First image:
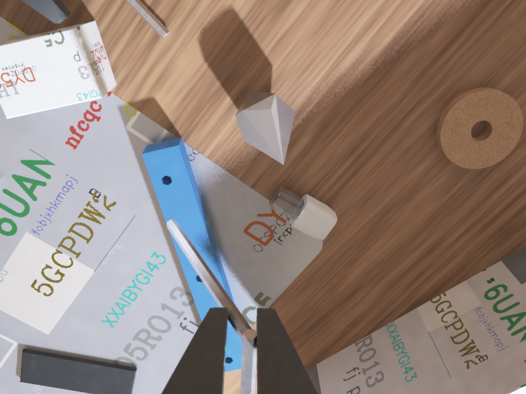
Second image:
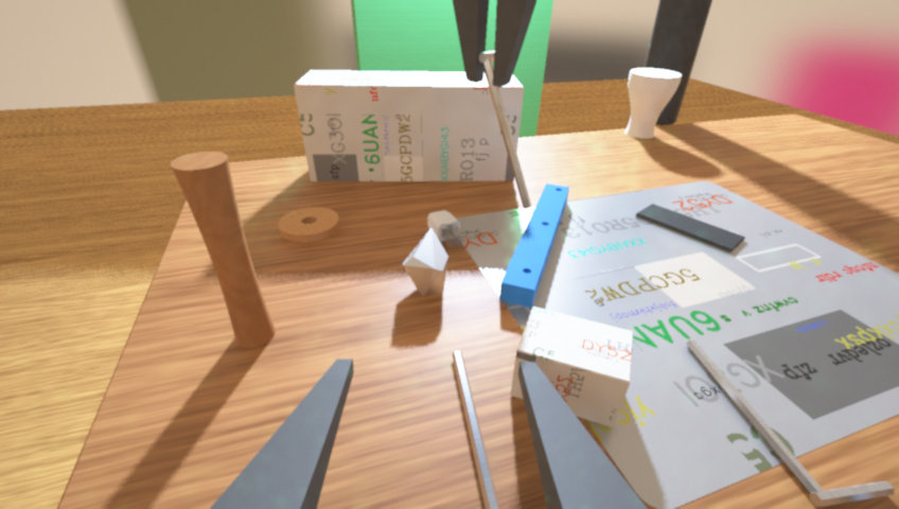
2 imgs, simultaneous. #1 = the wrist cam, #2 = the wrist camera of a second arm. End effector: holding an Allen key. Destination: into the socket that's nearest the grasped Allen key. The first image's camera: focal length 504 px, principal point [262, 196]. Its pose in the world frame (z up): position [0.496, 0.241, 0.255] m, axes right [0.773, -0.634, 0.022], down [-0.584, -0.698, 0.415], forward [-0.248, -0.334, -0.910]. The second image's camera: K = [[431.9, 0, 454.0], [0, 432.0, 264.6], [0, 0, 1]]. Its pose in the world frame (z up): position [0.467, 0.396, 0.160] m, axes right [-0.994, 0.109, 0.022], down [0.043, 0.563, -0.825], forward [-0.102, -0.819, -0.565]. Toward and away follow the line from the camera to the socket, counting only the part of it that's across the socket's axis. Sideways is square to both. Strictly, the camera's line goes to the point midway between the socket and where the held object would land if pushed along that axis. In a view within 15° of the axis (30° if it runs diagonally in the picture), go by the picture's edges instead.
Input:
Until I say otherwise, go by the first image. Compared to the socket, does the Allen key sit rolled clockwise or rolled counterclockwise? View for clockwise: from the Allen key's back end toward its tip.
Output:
clockwise

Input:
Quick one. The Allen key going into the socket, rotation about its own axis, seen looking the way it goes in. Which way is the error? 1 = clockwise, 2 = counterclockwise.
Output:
1

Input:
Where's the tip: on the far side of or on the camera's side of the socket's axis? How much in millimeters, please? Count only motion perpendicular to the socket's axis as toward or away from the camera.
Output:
3.0 mm to the far side

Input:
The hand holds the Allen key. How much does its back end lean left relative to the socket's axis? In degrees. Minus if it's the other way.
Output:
-25.9

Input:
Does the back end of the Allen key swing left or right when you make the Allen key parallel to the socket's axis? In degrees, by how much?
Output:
25.9 degrees left
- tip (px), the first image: [171, 223]
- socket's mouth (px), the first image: [166, 180]
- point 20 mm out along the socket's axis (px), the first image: [160, 196]
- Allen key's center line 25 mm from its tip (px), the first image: [190, 251]
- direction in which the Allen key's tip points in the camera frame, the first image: [-0.46, -0.43, 0.78]
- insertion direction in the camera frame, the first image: [-0.02, -0.41, 0.91]
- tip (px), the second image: [527, 207]
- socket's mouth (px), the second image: [527, 270]
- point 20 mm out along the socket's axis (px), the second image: [531, 242]
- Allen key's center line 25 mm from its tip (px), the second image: [515, 164]
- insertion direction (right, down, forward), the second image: [-0.02, 0.83, 0.56]
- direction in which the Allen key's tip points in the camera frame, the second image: [0.31, 0.91, 0.26]
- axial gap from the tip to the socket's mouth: 37.0 mm
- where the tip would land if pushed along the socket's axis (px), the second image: [520, 262]
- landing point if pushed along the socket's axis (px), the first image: [181, 190]

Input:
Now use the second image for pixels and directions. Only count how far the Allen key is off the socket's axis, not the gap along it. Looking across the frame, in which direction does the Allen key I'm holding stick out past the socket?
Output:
To the left.
